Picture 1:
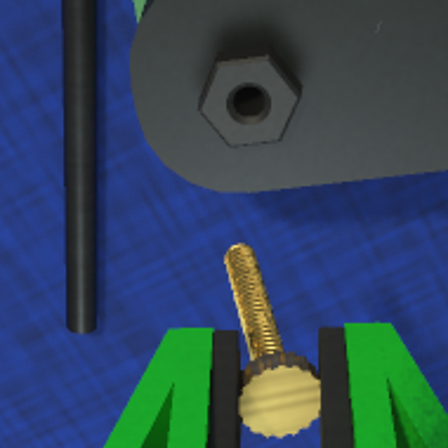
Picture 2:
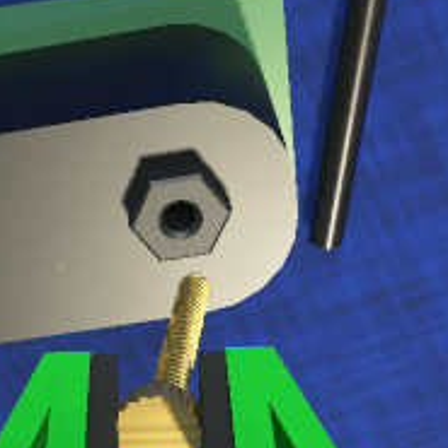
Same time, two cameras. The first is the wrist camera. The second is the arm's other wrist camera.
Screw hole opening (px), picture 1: (248, 104)
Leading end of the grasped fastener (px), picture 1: (240, 256)
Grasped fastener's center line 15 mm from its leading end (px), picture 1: (264, 341)
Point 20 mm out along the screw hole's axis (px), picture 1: (236, 191)
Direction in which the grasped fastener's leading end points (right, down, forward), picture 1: [-0.07, -0.62, 0.78]
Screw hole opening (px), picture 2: (180, 220)
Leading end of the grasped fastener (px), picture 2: (194, 286)
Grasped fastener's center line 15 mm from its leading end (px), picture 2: (173, 373)
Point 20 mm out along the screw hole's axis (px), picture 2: (195, 314)
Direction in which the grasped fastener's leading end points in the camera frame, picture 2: [0.23, -0.61, 0.76]
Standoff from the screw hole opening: 23.4 mm
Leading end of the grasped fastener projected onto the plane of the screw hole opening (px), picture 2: (176, 177)
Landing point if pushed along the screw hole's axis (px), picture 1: (253, 148)

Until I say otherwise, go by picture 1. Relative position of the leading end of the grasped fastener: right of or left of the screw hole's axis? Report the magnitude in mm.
1.1 mm right

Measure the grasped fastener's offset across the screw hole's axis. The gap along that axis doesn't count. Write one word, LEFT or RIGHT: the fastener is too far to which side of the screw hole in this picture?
RIGHT

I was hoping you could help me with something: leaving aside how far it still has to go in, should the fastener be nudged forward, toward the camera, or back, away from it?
forward

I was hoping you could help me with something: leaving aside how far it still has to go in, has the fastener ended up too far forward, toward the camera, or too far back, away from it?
back

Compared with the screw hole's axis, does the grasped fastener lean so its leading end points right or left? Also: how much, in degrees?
12° left

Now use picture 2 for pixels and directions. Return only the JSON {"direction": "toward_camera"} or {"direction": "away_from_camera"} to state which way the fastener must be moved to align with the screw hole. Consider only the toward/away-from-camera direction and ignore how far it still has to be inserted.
{"direction": "away_from_camera"}

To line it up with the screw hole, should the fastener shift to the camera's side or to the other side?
the other side
